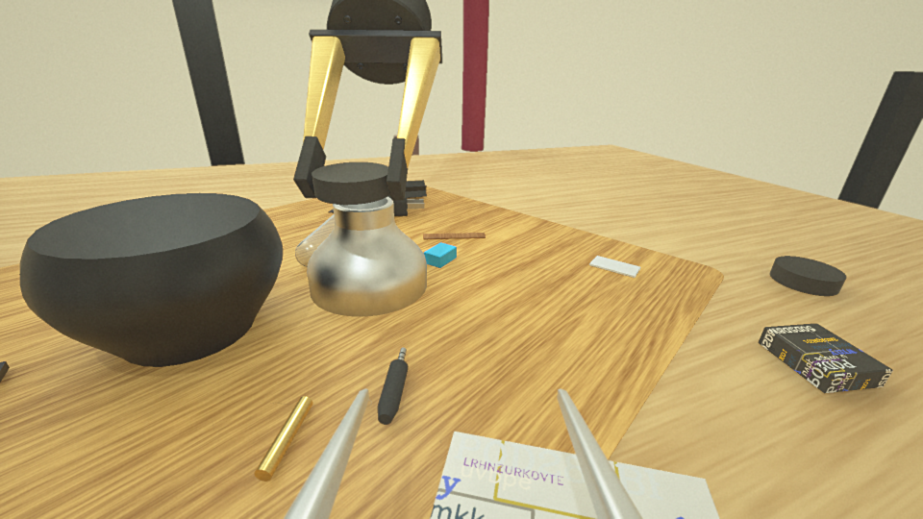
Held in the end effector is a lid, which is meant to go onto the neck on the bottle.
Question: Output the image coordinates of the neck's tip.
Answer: (363, 201)

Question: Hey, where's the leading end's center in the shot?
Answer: (354, 192)

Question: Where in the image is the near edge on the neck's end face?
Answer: (364, 210)

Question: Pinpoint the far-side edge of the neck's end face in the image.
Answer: (362, 193)

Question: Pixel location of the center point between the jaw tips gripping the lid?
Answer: (350, 190)

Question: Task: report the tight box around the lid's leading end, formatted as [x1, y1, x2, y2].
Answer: [315, 181, 392, 205]

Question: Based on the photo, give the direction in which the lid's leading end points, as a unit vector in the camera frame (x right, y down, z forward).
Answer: [-0.01, 0.89, 0.46]

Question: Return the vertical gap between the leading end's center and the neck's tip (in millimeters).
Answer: 13.6 mm

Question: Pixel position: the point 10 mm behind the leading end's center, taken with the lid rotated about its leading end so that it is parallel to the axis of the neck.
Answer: (353, 175)

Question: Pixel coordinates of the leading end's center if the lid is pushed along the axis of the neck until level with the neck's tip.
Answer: (356, 214)

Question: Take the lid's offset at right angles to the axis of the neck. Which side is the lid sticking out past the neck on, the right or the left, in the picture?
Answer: left

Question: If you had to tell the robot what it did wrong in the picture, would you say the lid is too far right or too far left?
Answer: I'd say it's too far left.

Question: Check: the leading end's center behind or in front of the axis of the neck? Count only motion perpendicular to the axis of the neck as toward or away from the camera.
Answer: in front

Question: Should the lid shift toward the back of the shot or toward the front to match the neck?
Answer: Toward the back
